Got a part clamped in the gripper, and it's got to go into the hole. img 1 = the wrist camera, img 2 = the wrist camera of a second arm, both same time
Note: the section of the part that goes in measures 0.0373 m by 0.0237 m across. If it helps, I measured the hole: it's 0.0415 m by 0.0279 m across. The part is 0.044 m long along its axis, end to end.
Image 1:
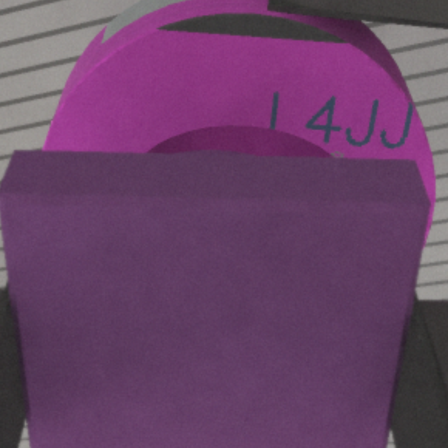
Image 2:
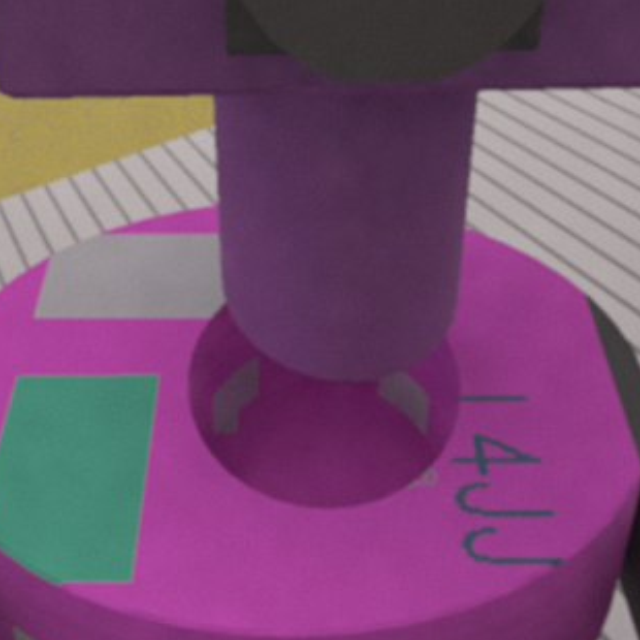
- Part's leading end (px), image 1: (213,212)
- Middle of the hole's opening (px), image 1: (241,196)
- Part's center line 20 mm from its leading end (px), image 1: (212,276)
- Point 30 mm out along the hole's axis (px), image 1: (243,289)
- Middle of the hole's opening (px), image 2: (323,373)
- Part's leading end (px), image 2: (338,272)
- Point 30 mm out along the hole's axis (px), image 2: (329,93)
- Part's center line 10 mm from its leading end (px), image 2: (340,181)
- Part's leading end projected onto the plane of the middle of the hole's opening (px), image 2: (336,345)
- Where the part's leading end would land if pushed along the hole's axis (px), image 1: (214,187)

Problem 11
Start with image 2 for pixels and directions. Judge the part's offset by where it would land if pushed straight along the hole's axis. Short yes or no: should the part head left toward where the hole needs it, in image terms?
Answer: Yes

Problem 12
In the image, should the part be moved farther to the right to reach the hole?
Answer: No

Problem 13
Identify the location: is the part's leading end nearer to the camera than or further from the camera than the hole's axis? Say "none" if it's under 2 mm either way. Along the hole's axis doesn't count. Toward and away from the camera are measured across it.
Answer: Further

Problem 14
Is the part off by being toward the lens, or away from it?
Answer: Away from the lens, 5.1 mm.

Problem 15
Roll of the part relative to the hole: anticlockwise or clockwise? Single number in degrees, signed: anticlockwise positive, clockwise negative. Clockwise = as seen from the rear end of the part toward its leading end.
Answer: 3

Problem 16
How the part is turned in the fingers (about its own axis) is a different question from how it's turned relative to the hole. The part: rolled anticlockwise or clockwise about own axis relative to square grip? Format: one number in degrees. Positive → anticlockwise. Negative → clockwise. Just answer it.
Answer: 0
